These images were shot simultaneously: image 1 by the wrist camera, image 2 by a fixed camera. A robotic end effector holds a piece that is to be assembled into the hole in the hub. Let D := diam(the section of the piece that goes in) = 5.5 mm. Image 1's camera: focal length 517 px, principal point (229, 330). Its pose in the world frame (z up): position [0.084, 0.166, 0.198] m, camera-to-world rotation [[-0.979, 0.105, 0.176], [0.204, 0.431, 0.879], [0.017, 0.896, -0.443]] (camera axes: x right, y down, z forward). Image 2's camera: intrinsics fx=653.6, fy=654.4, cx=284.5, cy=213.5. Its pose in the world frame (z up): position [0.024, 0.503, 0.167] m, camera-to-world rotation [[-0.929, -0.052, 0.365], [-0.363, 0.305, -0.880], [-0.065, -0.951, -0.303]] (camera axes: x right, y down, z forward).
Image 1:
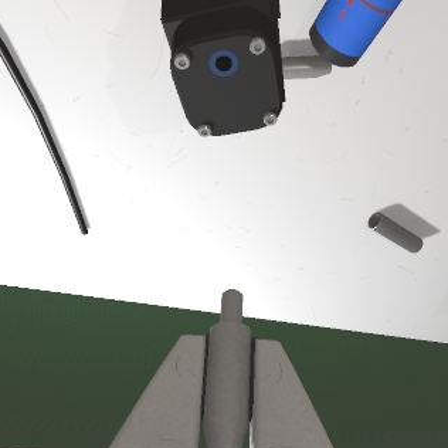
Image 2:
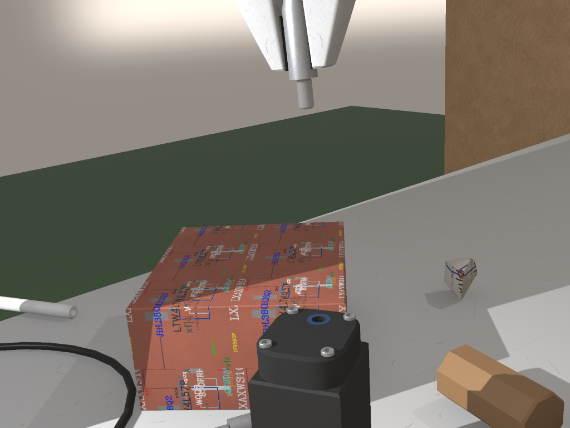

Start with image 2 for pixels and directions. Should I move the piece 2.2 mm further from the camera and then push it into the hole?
Not yet. Tilt the piece's rear end 3° to the right and 2° nearer to the camera, pivoting on its tip. Then make that move, and guide it straight in.
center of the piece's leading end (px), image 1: (232, 293)
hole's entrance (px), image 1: (223, 63)
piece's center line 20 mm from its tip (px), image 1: (228, 364)
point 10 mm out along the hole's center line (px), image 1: (224, 84)
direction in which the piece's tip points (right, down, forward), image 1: [0.05, -0.89, 0.45]
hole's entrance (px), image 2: (318, 319)
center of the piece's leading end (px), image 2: (307, 108)
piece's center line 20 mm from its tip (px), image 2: (301, 52)
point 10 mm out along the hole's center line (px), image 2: (317, 296)
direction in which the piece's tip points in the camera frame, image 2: [0.12, 0.96, 0.26]
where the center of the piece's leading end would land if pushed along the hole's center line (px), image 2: (318, 321)
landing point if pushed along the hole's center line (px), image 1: (227, 68)
